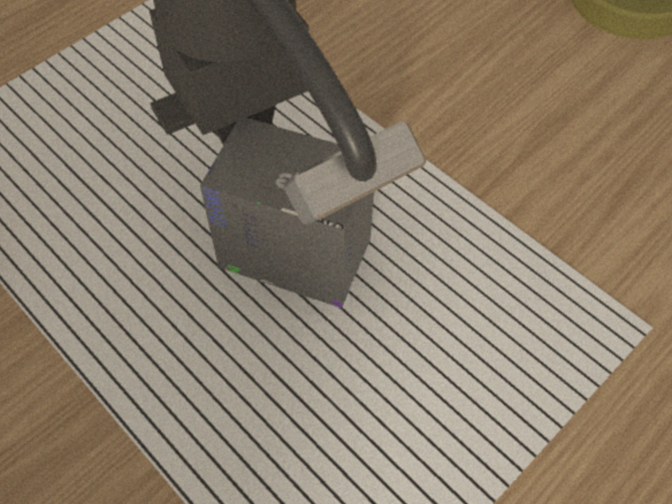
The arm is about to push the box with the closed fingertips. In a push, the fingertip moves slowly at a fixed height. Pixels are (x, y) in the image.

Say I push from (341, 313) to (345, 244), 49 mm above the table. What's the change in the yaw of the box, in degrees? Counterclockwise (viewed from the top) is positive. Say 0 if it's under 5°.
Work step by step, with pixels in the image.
In the image, it goes mostly up.
The center of mass is at (292, 214). Projected to the push's height, it's at (291, 206).
The push's line passes right of the center of mass.
Pushing up, right of the center of mass, turns it counterclockwise.
Answer: 14
